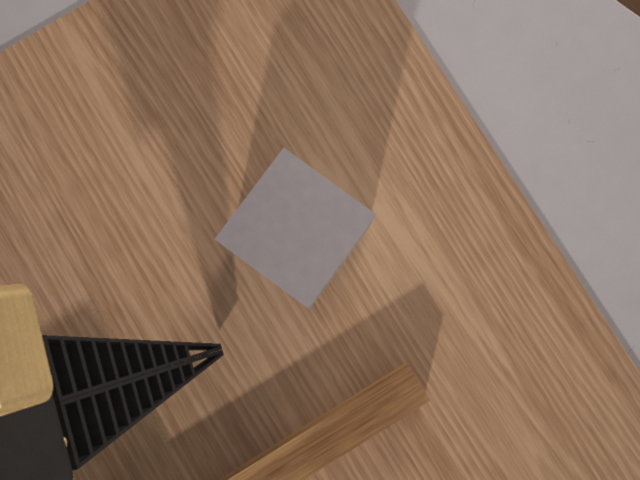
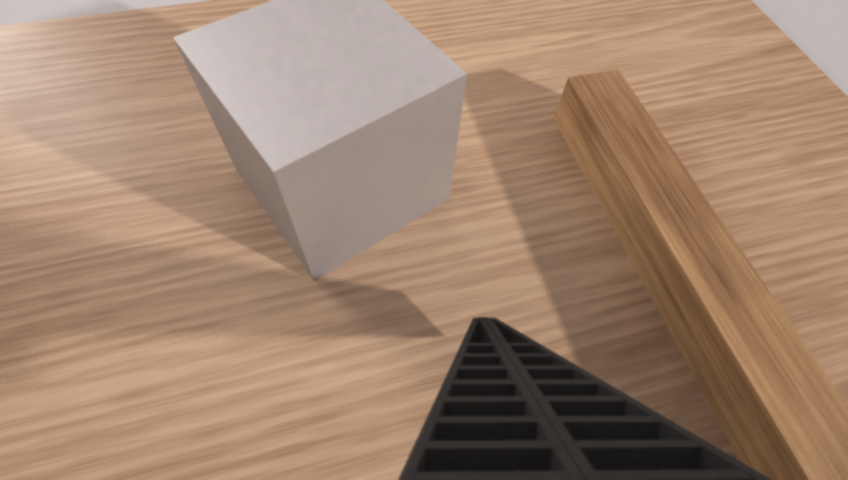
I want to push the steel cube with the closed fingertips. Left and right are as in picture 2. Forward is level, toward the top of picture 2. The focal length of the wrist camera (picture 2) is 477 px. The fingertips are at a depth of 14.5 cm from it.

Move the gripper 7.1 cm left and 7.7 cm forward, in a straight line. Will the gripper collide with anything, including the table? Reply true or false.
true
